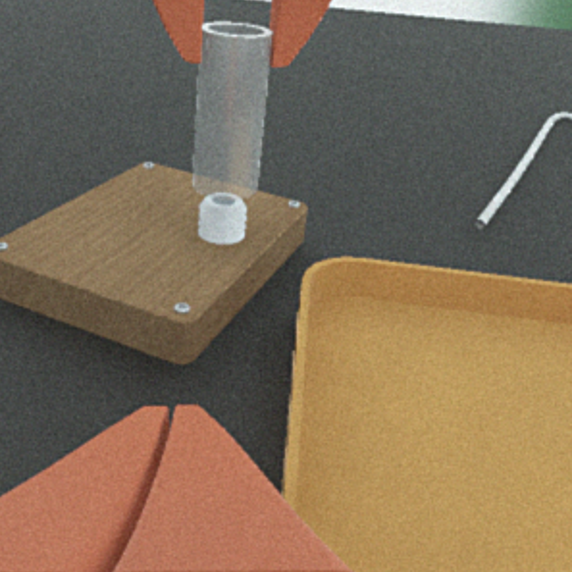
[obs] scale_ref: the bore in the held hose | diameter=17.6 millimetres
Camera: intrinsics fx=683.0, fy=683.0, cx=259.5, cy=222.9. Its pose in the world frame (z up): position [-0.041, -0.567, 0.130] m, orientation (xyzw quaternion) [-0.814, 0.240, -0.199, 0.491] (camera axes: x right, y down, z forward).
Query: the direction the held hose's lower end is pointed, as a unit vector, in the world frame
[0.00, 0.00, -1.00]
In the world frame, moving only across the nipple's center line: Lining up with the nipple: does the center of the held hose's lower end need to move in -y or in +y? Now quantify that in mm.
+y, 9.7 mm
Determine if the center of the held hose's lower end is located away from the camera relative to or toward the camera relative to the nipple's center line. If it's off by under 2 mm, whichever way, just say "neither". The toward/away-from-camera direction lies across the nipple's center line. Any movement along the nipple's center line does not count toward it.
Toward
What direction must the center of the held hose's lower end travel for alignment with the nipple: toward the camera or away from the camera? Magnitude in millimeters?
Away, 11.7 mm
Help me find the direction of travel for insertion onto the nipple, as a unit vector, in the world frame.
[0.00, 0.00, -1.00]
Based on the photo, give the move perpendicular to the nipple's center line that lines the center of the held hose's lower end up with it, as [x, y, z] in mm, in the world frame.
[6.6, 9.7, 0.0]
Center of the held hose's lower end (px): x=225, y=187
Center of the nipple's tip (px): x=223, y=200
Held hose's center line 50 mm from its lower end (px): x=235, y=36
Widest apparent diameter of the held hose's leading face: 65 px
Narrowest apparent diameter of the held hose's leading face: 25 px
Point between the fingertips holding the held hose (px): x=234, y=62
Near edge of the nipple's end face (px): x=223, y=208
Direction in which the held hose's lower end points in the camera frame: [-0.09, 0.89, 0.44]
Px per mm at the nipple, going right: 2.8
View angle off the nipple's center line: 66°
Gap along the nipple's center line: 10.3 mm
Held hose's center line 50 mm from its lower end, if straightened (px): x=235, y=36
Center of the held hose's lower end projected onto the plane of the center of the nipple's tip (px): x=223, y=214
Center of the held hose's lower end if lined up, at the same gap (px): x=225, y=173
